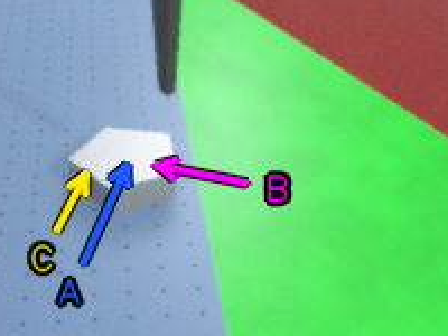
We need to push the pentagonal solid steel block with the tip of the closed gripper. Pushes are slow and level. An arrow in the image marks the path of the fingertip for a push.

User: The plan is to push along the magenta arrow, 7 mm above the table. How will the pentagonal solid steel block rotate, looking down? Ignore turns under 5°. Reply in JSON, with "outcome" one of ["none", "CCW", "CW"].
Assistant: {"outcome": "CCW"}
